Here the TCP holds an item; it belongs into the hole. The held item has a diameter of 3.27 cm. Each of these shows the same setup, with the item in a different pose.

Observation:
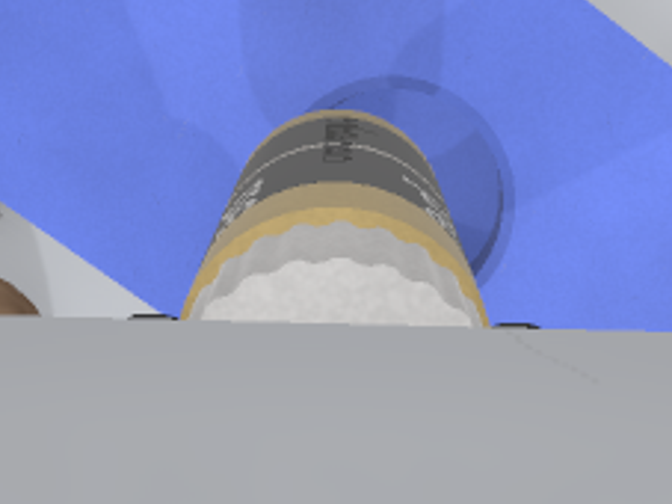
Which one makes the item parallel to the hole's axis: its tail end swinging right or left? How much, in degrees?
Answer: left, 6°
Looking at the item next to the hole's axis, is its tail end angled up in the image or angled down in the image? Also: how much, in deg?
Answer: down, 6°
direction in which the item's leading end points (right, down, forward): [-0.01, -0.41, 0.91]

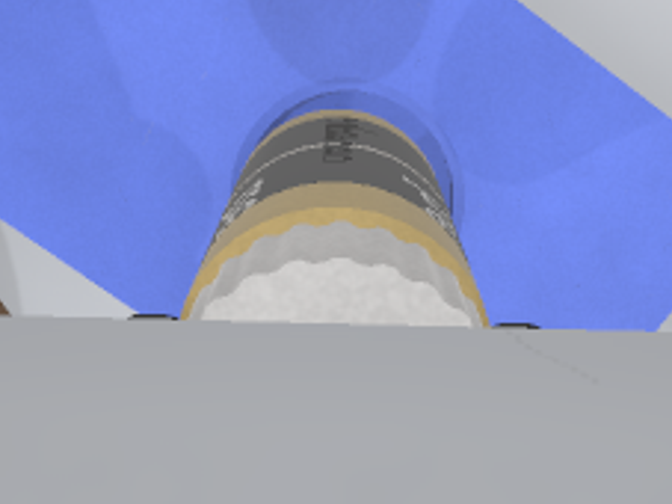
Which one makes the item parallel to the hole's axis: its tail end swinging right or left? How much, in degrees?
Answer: left, 4°
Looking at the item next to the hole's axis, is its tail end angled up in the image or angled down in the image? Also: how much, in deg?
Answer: down, 8°
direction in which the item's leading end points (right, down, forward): [-0.01, -0.41, 0.91]

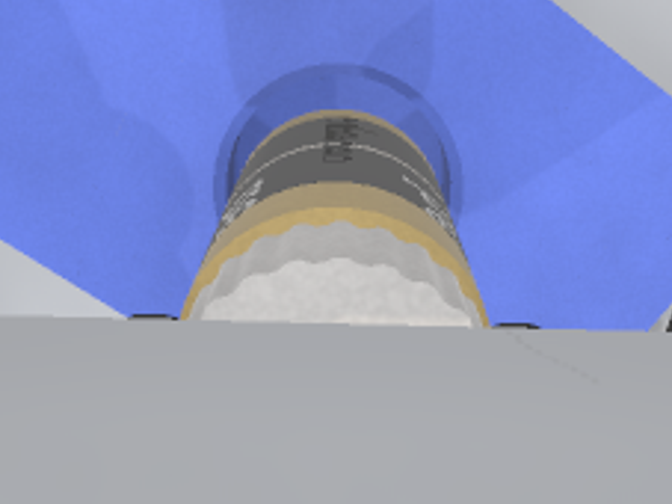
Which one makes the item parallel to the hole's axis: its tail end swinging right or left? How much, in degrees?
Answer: 0°
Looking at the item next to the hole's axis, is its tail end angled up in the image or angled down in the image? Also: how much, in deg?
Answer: 0°
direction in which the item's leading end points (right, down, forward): [-0.01, -0.41, 0.91]

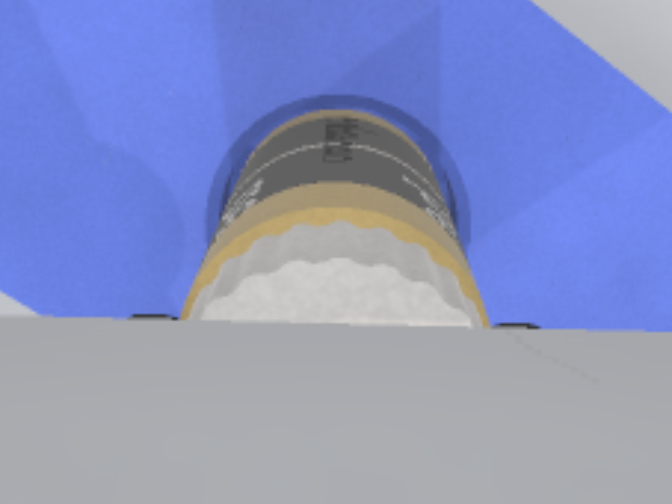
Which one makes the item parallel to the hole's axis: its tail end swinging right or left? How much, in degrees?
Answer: 0°
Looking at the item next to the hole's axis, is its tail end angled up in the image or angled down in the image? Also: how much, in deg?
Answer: 0°
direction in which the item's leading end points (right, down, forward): [-0.01, -0.41, 0.91]

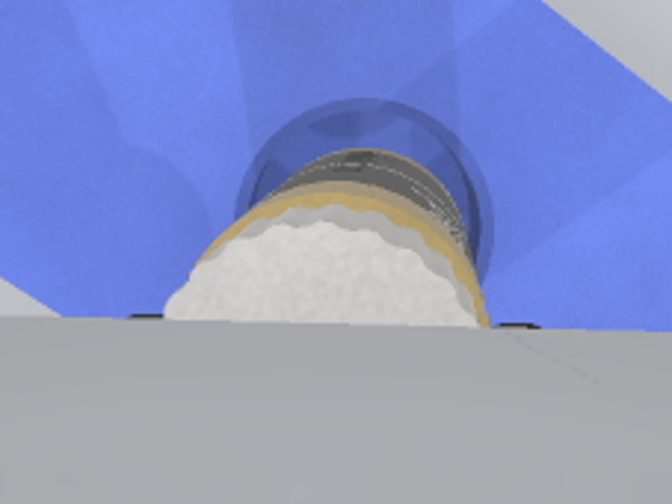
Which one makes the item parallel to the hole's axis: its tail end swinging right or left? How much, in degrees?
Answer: right, 4°
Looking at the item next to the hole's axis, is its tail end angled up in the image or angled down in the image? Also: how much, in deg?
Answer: 0°
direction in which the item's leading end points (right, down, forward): [0.06, -0.31, 0.95]

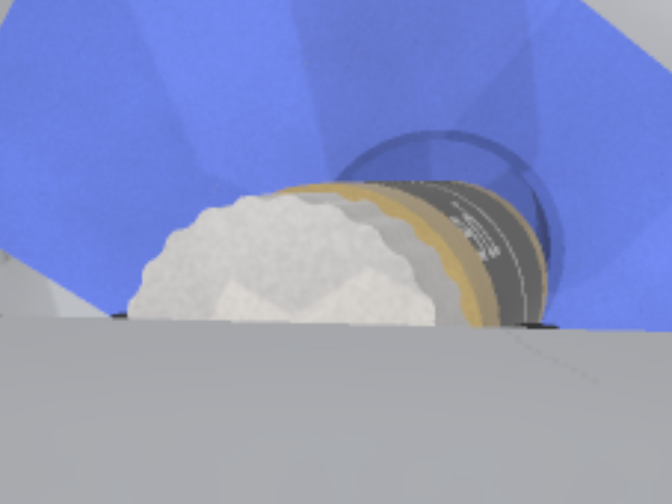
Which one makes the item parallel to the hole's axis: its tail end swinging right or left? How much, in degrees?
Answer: right, 12°
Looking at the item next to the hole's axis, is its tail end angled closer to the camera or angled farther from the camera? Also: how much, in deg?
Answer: closer, 16°
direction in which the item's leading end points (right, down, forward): [0.27, -0.21, 0.94]
